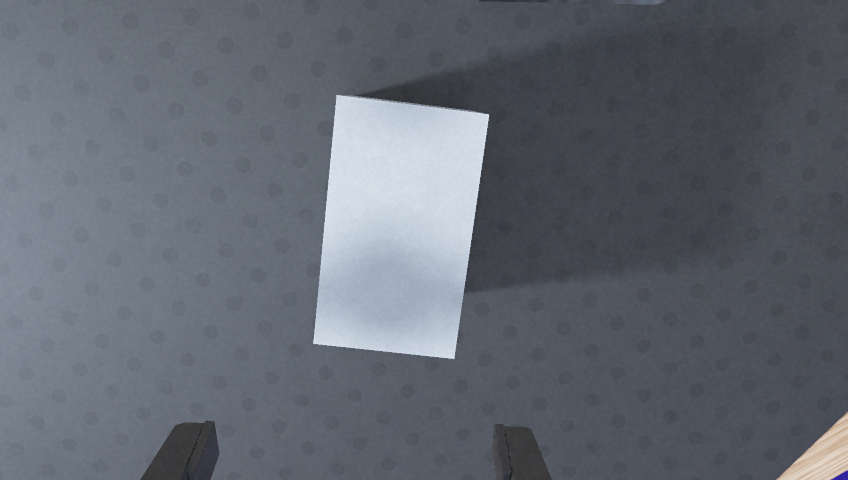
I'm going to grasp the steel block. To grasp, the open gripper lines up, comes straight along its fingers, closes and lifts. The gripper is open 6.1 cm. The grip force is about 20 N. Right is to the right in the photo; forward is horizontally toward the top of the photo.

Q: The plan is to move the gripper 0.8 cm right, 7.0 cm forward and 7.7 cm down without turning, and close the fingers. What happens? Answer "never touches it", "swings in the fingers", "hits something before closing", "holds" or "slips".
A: swings in the fingers

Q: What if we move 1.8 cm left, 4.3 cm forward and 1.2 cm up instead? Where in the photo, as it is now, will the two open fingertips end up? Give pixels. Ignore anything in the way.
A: (84, 263) and (409, 269)
